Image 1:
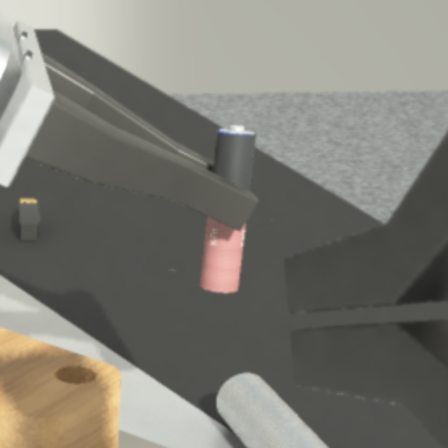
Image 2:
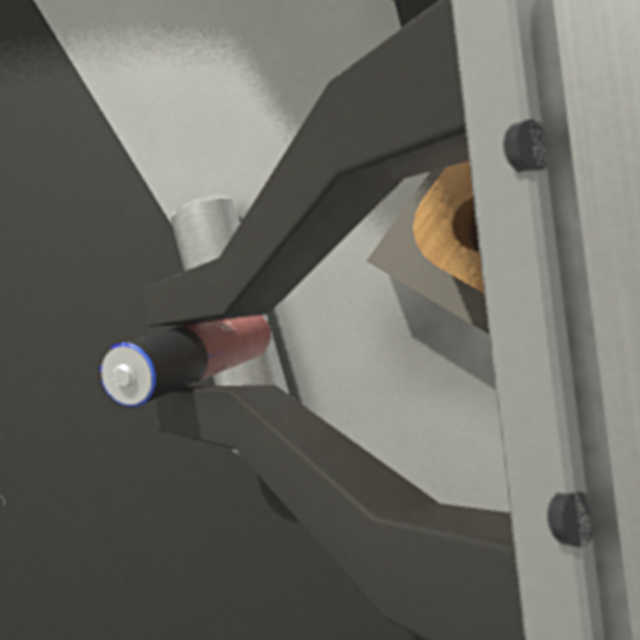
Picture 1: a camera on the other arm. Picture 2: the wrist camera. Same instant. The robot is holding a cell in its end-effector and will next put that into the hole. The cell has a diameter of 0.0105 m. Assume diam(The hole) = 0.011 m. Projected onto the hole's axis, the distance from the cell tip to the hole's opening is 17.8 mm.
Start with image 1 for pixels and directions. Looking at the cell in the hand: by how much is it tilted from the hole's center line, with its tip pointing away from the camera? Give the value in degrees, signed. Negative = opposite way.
-8.3
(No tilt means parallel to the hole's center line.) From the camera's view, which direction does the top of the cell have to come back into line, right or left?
Left
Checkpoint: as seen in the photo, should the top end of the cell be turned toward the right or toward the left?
left
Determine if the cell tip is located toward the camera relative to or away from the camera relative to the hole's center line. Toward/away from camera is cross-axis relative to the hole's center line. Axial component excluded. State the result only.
away
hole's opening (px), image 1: (75, 374)
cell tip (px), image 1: (218, 288)
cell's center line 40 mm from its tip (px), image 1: (235, 145)
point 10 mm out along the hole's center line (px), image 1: (77, 339)
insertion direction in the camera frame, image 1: [-0.03, 0.94, 0.34]
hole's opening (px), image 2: (485, 222)
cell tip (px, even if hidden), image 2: (246, 333)
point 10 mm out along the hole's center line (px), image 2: (476, 217)
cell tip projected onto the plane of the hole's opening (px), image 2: (279, 332)
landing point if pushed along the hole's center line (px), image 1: (213, 346)
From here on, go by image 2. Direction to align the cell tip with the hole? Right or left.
right
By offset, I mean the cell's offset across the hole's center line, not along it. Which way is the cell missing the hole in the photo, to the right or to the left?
It's missing it to the left.
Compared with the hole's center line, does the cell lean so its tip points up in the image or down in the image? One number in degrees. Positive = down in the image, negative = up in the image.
-8.2
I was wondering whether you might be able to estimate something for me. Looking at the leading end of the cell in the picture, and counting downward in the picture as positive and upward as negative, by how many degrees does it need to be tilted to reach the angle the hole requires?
+8.2°
